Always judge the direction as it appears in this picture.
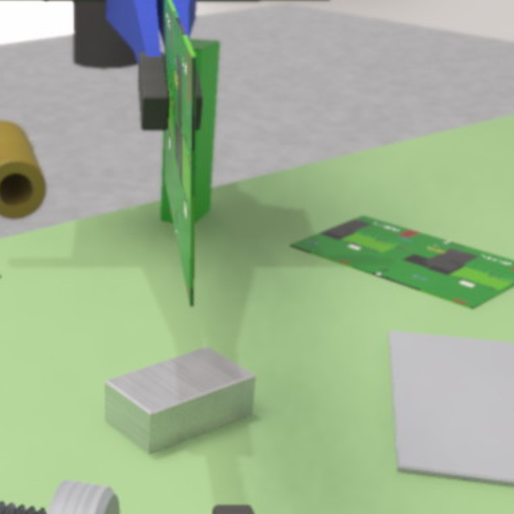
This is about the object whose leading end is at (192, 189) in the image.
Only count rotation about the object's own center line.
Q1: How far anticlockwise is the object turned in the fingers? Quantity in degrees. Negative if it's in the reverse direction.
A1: 3

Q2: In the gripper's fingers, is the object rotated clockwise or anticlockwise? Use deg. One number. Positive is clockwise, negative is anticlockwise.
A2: -3
